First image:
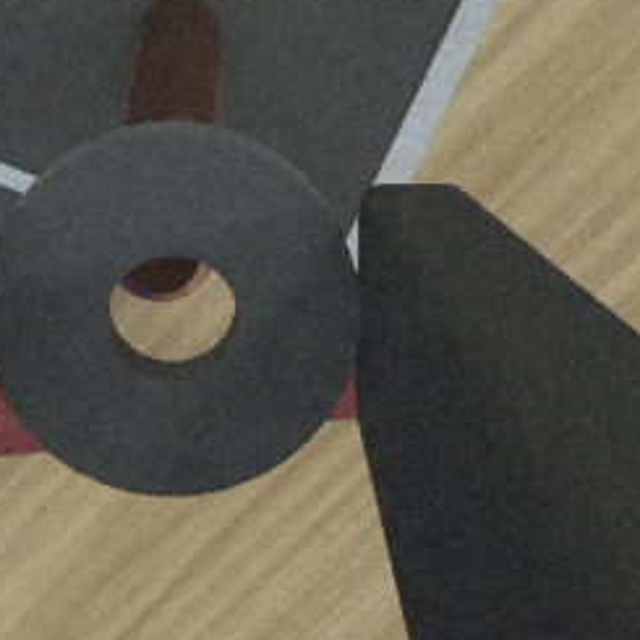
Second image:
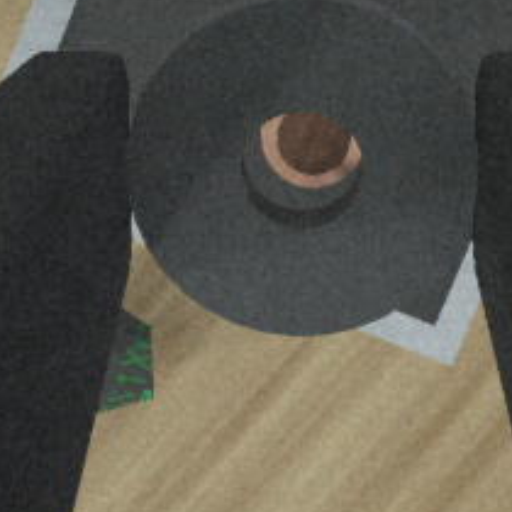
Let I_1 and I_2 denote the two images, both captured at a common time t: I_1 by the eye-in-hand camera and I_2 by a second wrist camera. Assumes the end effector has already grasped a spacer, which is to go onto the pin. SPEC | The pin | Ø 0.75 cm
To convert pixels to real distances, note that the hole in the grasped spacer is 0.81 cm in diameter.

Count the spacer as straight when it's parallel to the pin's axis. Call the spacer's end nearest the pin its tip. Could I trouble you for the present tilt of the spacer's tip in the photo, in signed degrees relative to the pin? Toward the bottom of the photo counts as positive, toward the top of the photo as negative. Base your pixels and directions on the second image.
-7.7°
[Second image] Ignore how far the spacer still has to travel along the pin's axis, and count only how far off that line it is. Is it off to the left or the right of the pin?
left
